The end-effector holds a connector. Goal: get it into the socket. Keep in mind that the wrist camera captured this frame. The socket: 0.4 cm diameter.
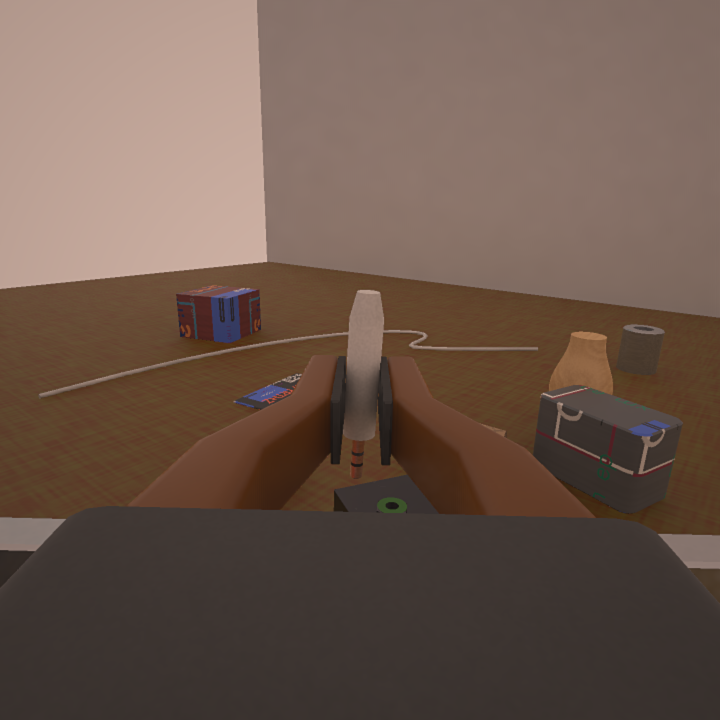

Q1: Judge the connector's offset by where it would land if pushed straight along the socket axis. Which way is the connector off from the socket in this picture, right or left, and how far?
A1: Left, 10.8 mm
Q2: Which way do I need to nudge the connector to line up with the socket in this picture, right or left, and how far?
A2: Right, 10.8 mm
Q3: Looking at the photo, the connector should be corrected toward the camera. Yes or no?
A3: Yes
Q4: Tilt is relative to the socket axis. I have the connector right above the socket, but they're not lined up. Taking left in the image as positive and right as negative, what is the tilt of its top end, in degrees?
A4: -3°
